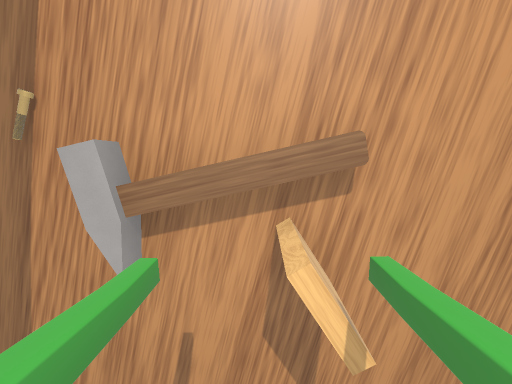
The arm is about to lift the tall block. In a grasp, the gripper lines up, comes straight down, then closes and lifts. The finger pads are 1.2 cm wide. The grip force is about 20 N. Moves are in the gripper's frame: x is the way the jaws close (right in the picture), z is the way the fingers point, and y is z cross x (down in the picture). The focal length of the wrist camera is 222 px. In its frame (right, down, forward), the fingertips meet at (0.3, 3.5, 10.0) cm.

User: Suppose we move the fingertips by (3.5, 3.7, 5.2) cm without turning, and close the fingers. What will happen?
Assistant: It's held firmly, and lifts cleanly.
